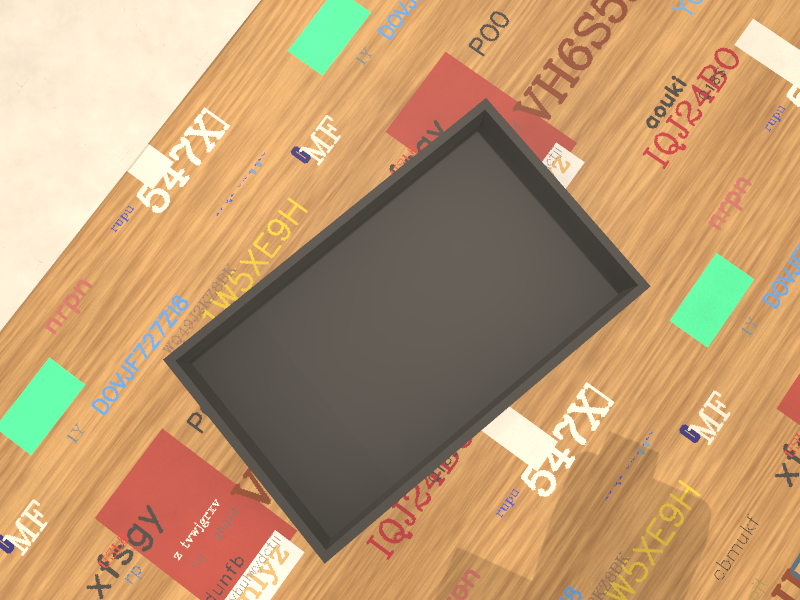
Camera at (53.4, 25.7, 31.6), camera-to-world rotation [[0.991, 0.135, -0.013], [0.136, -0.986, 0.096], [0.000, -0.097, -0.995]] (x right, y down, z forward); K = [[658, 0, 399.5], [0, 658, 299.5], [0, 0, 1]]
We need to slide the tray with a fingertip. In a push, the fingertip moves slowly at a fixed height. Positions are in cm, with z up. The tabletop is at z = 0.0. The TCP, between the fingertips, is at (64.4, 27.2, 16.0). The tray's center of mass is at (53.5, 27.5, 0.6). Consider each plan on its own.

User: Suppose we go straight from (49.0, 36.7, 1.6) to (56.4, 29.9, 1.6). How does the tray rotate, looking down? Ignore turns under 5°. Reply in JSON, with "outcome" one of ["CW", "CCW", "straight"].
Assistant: {"outcome": "CW"}

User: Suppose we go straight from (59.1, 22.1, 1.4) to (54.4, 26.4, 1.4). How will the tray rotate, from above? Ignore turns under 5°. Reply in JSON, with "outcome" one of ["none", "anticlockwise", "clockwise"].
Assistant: {"outcome": "none"}

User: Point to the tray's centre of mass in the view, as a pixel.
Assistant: (407, 324)

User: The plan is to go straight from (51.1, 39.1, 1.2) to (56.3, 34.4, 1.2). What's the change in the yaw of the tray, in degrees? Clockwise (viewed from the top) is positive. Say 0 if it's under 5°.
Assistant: 18

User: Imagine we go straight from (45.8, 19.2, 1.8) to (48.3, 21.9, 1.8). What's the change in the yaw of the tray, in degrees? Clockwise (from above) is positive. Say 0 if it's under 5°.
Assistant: 0
